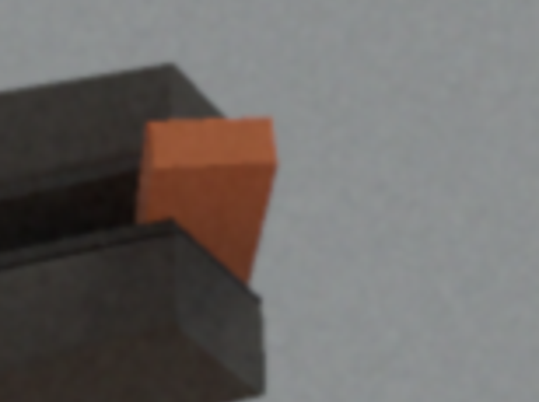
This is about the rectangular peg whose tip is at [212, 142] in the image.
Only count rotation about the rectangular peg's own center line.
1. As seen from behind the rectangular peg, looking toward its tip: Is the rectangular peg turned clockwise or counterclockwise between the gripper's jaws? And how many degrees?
Clockwise, 3.7 degrees
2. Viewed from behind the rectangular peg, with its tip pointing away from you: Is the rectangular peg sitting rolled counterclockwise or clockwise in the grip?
Clockwise
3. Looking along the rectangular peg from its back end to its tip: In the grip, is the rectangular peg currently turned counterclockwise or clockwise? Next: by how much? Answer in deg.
Clockwise, 3.7 degrees
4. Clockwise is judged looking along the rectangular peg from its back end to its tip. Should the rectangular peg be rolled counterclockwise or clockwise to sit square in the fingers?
Counterclockwise
